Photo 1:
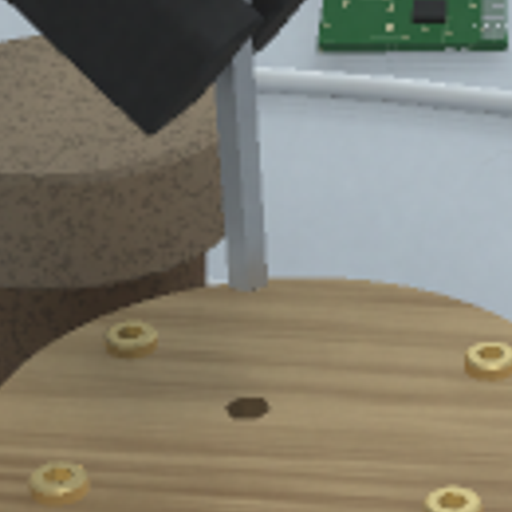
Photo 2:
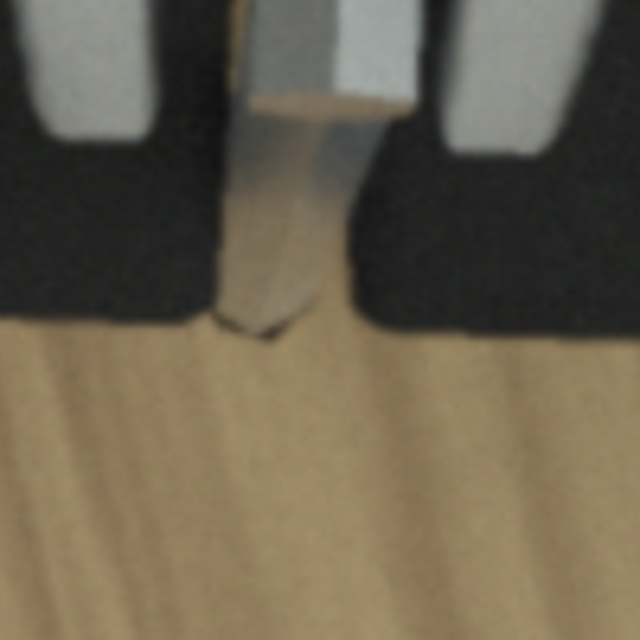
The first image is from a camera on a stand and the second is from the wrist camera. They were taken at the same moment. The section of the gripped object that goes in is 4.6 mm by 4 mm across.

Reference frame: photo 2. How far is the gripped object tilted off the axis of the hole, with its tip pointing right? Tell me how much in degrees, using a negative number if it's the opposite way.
0
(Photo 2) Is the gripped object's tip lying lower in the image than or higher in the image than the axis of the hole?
Lower
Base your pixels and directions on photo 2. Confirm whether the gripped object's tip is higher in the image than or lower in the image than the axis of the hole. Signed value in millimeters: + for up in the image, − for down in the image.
-1
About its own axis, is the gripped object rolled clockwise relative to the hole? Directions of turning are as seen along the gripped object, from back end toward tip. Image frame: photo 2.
Yes
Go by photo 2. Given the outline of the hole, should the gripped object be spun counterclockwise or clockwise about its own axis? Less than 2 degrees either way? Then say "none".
Counterclockwise
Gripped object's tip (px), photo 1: x=248, y=283
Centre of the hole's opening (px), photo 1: x=247, y=408
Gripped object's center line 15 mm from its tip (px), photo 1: x=239, y=151
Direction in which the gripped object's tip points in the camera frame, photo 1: [0.01, 0.86, 0.51]
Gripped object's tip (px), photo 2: x=256, y=276
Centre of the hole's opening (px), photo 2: x=258, y=284
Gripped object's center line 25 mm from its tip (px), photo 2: x=282, y=189
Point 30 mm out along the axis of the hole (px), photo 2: x=286, y=190
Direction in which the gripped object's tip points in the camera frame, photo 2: [0.01, -0.02, 1.00]
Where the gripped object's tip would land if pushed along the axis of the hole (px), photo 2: x=244, y=318
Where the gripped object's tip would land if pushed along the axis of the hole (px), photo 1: x=257, y=413
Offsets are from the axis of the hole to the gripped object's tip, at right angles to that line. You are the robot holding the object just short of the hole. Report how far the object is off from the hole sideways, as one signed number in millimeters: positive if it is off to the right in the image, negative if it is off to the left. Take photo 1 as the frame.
+1 mm
